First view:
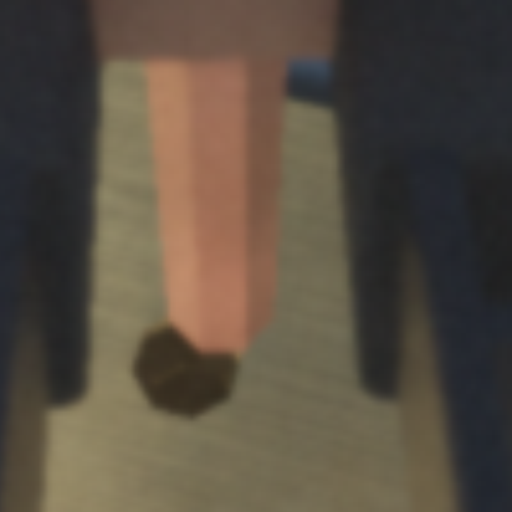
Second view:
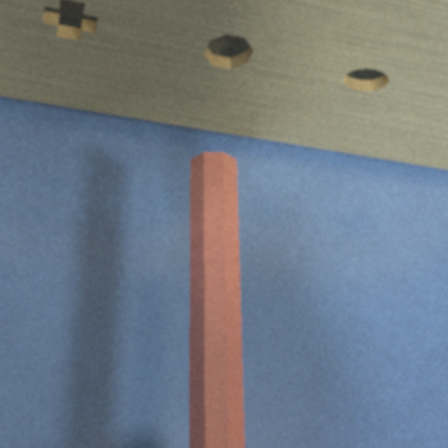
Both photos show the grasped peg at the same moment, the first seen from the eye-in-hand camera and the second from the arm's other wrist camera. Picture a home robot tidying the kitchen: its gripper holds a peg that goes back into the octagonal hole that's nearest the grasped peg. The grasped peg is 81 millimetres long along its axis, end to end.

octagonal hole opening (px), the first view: (186, 364)
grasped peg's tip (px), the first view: (221, 298)
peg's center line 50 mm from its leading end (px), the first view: (214, 13)
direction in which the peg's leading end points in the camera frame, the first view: [0.03, 0.42, 0.91]
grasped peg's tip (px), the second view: (213, 164)
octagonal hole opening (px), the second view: (228, 52)
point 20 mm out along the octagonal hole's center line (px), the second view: (231, 160)
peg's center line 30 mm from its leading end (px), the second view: (216, 370)
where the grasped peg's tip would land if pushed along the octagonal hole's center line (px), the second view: (211, 47)
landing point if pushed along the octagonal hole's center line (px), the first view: (224, 379)
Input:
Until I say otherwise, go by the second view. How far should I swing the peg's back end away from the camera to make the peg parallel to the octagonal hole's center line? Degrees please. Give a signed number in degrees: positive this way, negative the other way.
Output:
0
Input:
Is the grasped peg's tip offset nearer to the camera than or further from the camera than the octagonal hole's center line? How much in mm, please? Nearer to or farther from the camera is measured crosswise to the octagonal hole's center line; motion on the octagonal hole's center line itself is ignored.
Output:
nearer, 1.2 mm
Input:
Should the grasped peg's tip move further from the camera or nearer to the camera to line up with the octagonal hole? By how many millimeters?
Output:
further, 1.2 mm
